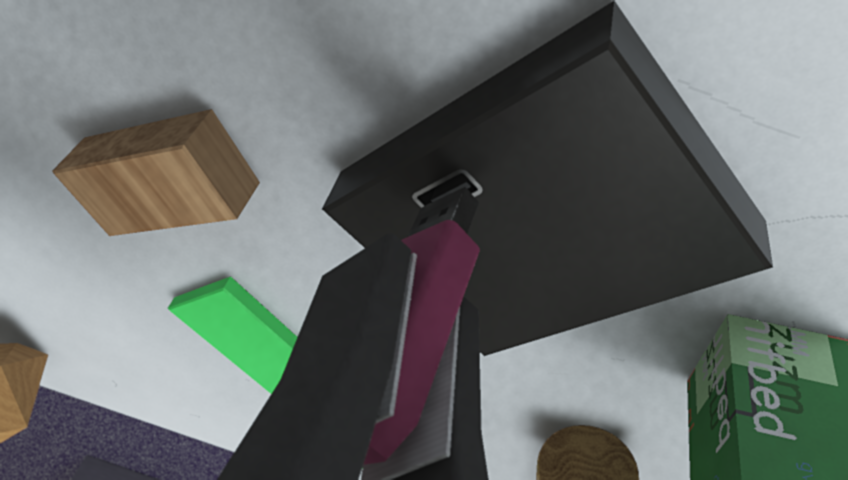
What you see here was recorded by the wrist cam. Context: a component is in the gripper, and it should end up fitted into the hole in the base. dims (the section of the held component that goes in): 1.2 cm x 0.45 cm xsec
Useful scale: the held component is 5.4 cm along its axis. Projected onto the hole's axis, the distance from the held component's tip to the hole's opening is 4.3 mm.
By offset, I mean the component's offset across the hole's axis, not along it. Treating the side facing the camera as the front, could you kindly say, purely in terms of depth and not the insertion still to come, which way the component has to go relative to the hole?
Toward the back
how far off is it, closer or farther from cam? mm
closer, 1.4 mm
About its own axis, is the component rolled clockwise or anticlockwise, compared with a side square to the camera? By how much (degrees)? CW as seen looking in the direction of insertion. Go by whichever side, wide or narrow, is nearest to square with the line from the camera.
33° clockwise
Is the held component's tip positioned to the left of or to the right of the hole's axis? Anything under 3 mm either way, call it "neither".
neither
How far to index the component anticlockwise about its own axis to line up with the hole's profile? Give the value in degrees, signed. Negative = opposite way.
0
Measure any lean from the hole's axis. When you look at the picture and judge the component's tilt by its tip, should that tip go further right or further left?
The tip should go further left.
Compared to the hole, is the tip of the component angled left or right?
Right.
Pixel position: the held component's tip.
(449, 204)
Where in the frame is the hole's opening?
(446, 193)
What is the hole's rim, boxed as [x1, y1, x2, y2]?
[415, 171, 479, 213]
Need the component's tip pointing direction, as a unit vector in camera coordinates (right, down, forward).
[0.30, -0.69, 0.66]
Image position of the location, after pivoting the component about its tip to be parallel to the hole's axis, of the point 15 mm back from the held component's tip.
(431, 260)
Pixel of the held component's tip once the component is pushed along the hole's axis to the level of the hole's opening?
(454, 190)
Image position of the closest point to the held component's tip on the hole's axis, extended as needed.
(442, 207)
